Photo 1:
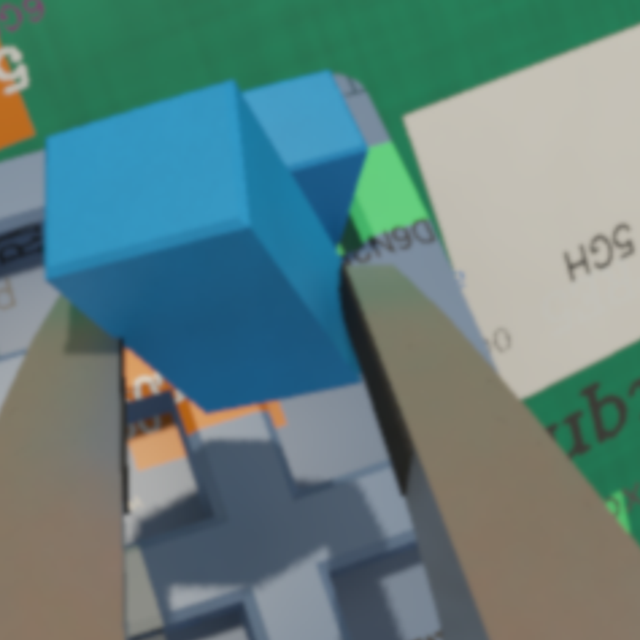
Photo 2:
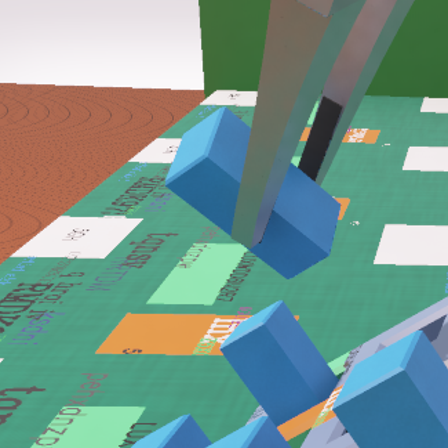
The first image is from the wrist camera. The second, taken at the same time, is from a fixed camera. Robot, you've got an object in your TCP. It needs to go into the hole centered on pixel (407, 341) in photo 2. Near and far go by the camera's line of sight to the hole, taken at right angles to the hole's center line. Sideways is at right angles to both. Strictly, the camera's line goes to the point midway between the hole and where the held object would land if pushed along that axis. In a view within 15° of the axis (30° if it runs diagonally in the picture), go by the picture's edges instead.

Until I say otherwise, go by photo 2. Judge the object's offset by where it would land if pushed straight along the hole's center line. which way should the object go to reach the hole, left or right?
right
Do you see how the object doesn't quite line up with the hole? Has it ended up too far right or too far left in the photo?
It's ended up too far left.
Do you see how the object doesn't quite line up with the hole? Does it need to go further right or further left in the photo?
It needs to go further right.
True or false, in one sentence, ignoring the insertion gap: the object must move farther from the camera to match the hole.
True, it must move farther from the camera.
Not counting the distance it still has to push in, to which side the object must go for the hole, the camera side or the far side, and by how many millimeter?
To the far side, 19 mm.
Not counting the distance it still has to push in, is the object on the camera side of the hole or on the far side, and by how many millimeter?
On the camera side, 19 mm.
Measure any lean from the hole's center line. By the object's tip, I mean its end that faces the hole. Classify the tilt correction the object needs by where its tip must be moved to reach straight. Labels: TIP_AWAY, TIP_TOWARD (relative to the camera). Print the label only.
TIP_TOWARD
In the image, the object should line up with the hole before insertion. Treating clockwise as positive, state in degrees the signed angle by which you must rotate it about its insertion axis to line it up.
-14°
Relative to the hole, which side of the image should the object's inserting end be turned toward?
Left
